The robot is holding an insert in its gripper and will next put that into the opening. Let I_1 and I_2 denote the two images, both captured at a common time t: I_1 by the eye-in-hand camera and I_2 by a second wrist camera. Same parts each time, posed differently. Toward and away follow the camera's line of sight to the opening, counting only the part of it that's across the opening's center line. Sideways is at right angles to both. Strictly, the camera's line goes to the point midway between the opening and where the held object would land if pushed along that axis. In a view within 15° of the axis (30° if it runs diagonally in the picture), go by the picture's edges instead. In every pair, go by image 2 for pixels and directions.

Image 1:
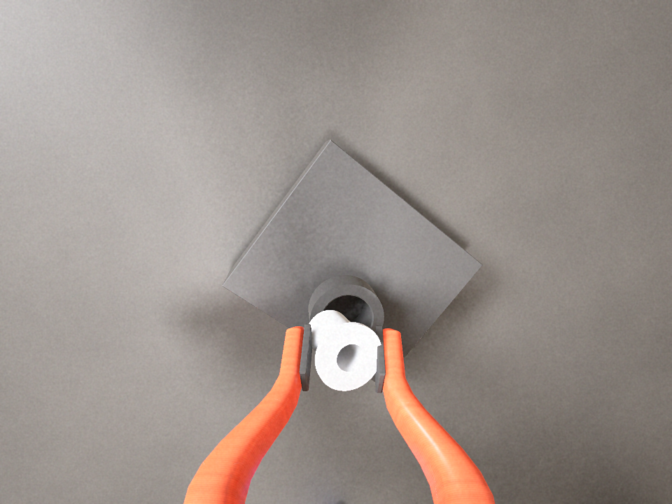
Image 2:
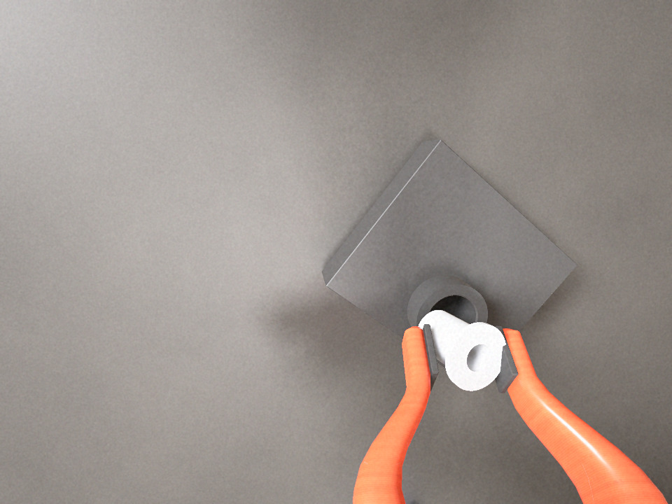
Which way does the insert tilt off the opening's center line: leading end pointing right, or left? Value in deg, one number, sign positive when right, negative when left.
-12
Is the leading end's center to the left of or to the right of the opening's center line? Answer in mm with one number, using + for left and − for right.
7.6
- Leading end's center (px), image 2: (435, 330)
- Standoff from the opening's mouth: 3.2 mm

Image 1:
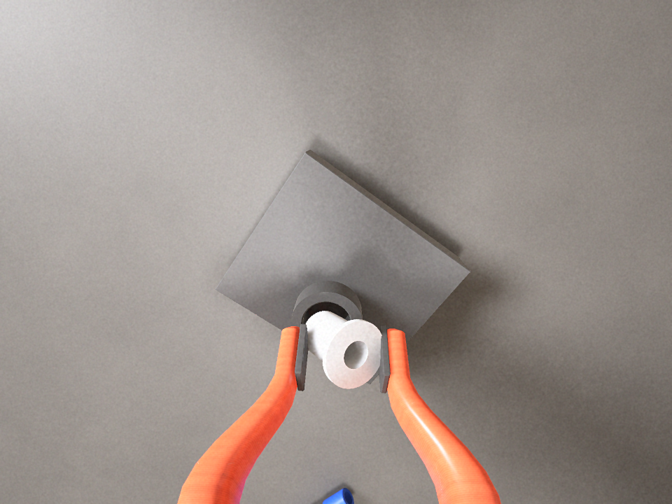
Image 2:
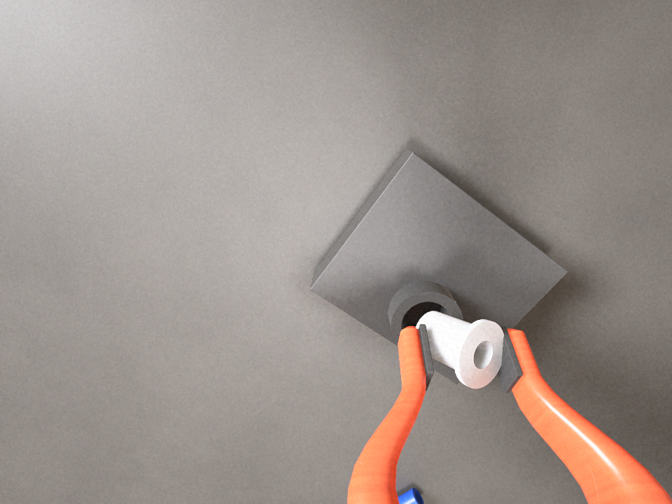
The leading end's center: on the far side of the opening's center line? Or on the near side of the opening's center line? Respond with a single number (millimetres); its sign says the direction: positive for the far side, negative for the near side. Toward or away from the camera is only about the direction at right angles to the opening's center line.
-3.0
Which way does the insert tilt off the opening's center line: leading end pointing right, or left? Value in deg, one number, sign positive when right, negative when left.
-33
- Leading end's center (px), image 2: (430, 332)
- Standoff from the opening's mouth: 10.5 mm

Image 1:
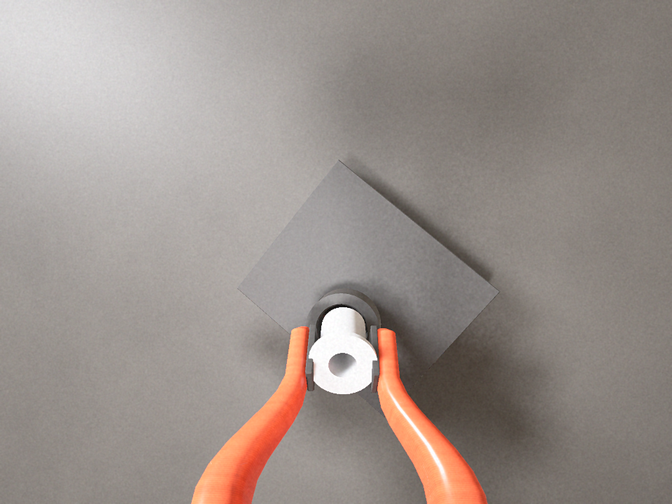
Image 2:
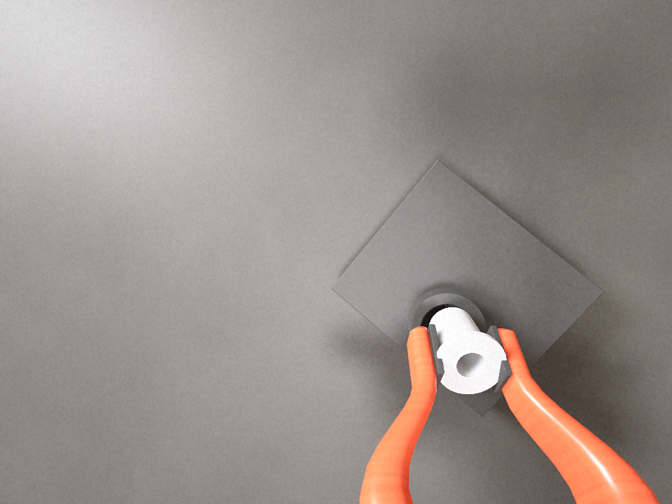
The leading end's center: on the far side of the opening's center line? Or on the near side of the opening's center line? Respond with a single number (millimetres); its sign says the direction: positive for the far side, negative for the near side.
-1.5
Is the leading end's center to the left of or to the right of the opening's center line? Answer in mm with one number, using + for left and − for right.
-1.9
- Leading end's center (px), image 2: (450, 326)
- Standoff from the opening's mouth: 2.5 mm

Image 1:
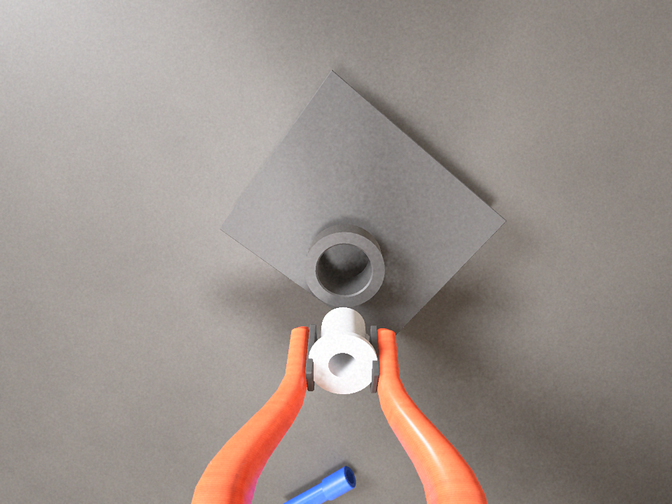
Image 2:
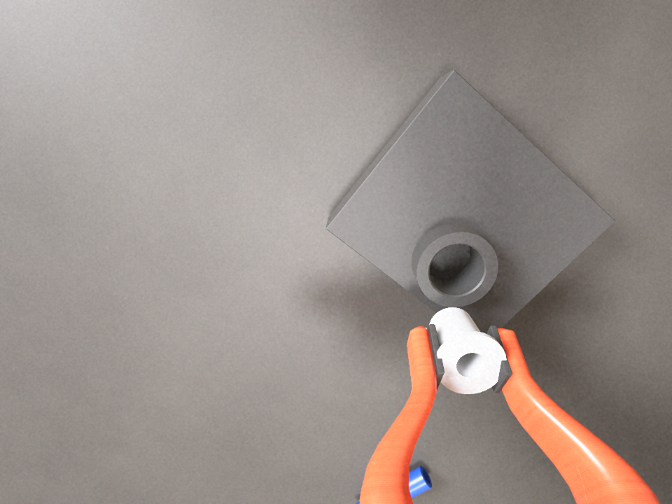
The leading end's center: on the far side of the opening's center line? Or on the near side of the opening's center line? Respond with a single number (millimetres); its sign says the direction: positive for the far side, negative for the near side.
18.8
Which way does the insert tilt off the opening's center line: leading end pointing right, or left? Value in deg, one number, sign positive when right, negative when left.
0
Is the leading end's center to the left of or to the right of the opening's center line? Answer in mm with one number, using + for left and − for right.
12.9
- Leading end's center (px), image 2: (450, 326)
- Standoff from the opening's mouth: 0.4 mm
